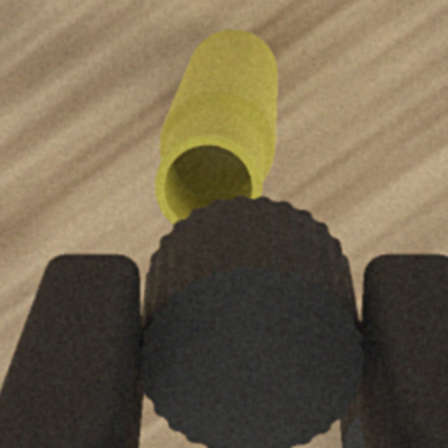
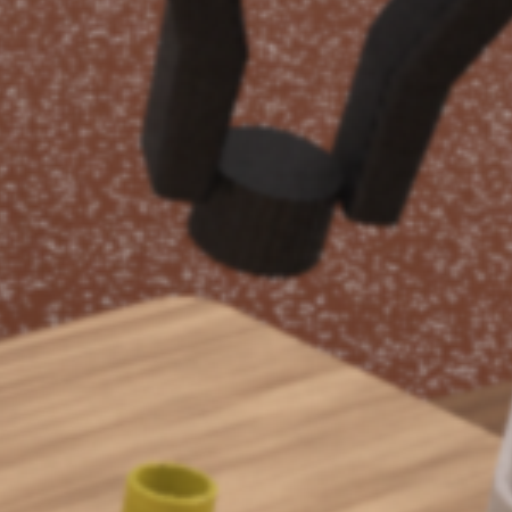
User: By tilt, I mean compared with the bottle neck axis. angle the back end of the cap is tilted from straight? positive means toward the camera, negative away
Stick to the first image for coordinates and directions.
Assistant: -11°
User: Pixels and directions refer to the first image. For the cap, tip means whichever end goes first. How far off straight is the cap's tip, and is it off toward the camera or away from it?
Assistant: 11°, toward the camera
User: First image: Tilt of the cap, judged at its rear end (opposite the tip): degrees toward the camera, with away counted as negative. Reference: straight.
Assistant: -11°
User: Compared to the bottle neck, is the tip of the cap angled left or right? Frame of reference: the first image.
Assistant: Left.
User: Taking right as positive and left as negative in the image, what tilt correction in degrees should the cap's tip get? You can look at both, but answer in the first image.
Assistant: 4°
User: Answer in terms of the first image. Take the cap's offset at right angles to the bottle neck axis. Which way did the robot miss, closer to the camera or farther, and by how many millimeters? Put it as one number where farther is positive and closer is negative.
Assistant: -1.5 mm
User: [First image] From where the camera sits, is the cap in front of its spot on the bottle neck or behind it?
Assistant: in front
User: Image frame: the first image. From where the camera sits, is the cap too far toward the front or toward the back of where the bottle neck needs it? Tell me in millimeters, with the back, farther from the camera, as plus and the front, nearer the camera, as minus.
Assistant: -1.5 mm
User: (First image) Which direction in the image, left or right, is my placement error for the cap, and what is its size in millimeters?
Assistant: Right, 6.8 mm
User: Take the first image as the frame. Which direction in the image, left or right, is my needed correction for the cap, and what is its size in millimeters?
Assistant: Left, 6.8 mm
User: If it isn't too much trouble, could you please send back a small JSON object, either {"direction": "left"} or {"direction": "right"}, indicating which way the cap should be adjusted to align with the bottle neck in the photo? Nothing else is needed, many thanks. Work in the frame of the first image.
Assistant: {"direction": "left"}
